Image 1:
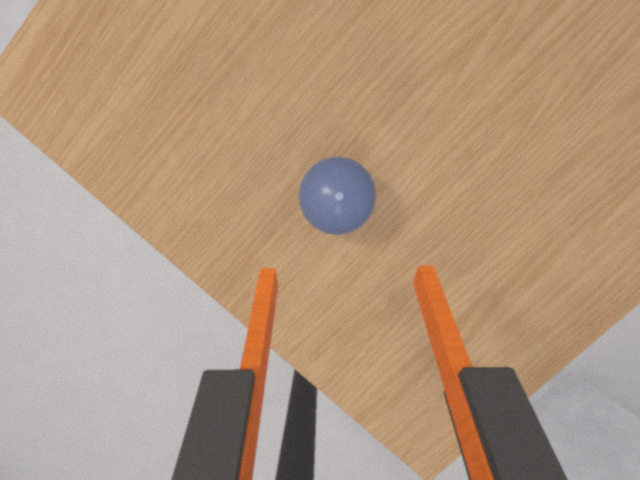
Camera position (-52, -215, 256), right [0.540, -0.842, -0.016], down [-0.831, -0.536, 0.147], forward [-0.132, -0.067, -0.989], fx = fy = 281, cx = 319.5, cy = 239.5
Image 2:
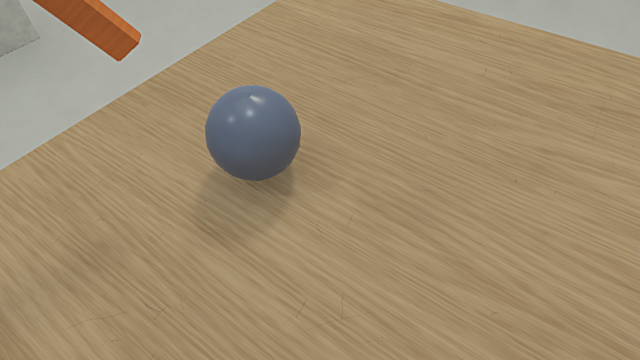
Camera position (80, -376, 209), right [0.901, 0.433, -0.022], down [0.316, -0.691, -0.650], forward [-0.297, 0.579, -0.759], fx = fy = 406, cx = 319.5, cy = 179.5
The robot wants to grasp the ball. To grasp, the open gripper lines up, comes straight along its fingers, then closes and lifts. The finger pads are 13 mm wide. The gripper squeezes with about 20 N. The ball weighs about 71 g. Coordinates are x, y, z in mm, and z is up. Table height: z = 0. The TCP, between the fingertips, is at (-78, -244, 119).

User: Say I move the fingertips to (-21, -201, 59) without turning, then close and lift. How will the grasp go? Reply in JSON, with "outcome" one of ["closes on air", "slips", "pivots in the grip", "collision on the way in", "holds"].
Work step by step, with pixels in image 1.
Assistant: Open fingertips: (281, 149) and (384, 146)
Their height above the table: 59 mm
Way in: clear.
Between the pads: nothing. They close 7 mm to the side of it.
Answer: {"outcome": "closes on air"}

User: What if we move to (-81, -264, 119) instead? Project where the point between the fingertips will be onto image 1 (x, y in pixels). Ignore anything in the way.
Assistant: (376, 299)

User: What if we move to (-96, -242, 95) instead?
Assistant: (323, 285)

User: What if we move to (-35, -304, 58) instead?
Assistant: (444, 246)

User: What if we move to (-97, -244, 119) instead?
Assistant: (325, 304)

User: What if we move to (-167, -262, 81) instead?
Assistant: (291, 380)

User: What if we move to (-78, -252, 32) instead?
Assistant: (346, 251)

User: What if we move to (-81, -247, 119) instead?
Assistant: (347, 281)

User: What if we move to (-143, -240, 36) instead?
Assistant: (290, 308)
